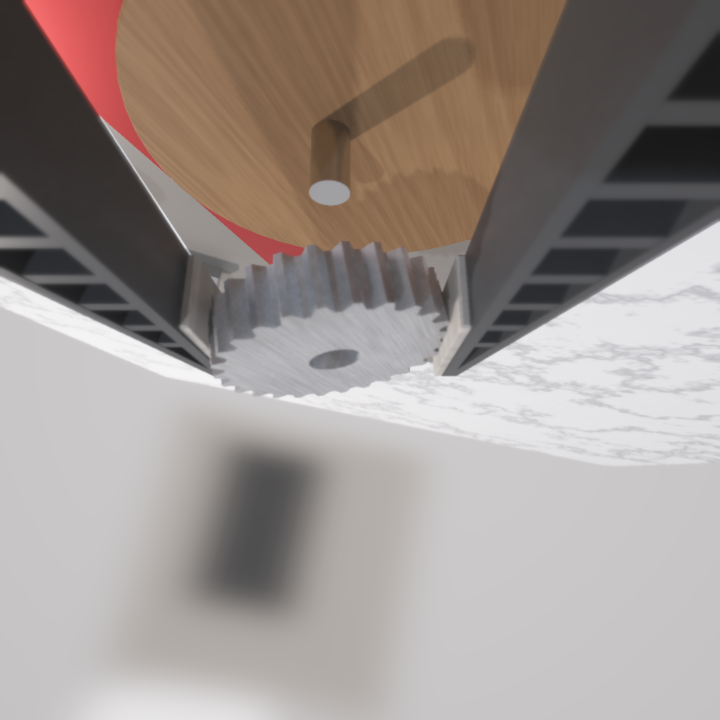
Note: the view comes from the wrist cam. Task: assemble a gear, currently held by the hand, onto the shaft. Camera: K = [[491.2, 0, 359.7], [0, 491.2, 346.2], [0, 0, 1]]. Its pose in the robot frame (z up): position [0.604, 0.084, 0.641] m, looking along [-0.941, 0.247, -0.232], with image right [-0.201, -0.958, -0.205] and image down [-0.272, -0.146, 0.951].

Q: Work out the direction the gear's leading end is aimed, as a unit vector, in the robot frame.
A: [-0.06, 0.40, -0.92]
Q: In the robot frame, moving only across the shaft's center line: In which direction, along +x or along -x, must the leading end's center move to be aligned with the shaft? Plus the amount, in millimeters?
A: 0.1 mm -x
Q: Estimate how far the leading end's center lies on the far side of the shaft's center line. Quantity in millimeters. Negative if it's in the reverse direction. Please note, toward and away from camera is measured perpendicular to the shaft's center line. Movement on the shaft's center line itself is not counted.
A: 0.0
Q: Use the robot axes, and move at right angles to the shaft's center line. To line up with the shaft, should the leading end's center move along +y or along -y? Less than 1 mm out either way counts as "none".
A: none
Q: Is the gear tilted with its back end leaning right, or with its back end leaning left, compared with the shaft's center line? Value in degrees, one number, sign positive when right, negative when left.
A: 10
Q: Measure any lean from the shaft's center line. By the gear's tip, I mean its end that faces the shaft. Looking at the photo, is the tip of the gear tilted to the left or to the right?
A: To the left.
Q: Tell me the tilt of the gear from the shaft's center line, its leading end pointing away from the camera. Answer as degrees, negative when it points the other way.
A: 4
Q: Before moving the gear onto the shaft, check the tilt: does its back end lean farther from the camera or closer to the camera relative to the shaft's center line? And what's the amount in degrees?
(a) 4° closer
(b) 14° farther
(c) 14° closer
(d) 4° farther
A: a
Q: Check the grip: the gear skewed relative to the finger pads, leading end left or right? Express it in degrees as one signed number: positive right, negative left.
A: -10
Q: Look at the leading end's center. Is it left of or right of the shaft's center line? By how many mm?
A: 0.2 mm left
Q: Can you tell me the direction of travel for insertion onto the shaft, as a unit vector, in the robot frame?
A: [-0.03, 0.22, -0.98]
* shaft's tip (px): x=329, y=193
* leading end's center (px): x=326, y=308
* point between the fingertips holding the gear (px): x=335, y=348
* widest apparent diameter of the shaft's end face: 41 px
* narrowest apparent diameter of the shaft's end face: 25 px
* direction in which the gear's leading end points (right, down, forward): [-0.18, -0.91, 0.36]
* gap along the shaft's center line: 33.3 mm
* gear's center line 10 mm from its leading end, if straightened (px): x=325, y=346
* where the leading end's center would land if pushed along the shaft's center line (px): x=328, y=193
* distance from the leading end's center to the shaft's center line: 0.2 mm
